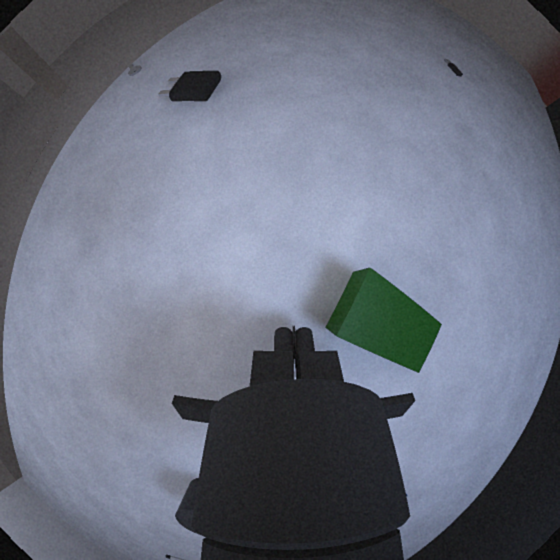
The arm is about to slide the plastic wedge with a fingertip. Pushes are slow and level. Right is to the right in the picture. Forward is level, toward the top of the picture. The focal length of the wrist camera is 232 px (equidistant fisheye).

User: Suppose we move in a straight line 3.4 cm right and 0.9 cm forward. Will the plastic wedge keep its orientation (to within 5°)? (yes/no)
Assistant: yes
